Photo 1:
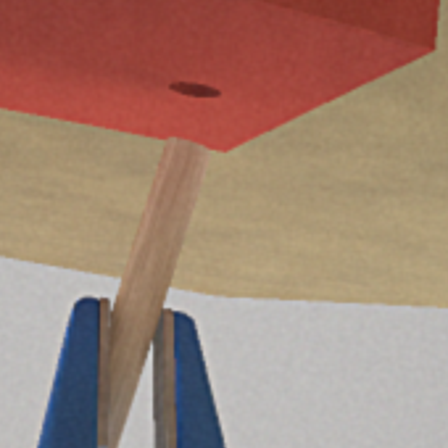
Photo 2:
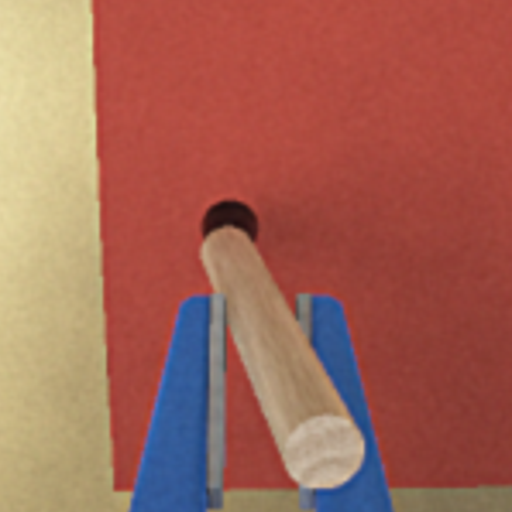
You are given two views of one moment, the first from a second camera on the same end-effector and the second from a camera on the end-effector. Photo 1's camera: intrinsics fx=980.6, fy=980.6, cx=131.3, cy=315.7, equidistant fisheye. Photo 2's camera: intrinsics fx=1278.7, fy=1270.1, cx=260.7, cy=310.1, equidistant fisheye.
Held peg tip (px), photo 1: x=189, y=146
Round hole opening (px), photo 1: x=195, y=90
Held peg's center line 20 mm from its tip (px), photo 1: x=142, y=293
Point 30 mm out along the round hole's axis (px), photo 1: x=160, y=316
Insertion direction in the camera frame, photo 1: [0.16, -0.99, 0.02]
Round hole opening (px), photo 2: x=230, y=227
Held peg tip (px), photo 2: x=227, y=252
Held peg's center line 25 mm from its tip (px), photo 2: x=261, y=322
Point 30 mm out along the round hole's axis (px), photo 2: x=222, y=306
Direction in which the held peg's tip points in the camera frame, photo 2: [-0.15, -0.31, 0.94]
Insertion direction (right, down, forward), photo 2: [0.00, -0.32, 0.95]
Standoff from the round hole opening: 7.8 mm
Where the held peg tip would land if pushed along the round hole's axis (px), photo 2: x=229, y=235
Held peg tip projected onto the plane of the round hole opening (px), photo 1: x=197, y=88
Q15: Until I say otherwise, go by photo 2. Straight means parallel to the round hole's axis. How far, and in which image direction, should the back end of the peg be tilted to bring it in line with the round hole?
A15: 9° to the left
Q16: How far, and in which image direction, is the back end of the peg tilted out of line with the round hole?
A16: 9° to the right
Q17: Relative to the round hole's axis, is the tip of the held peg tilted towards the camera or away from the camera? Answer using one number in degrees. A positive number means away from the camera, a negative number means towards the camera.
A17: 1
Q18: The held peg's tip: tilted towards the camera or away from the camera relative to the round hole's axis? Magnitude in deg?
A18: Away, 1 degree
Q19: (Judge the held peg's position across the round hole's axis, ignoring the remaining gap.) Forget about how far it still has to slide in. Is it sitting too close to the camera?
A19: No
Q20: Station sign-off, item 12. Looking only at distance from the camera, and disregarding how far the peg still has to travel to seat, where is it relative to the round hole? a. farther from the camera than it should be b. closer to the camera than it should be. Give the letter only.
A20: a
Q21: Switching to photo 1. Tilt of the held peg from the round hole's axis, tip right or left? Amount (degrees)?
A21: Right, 9 degrees
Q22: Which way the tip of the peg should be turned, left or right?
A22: It should be turned to the left.
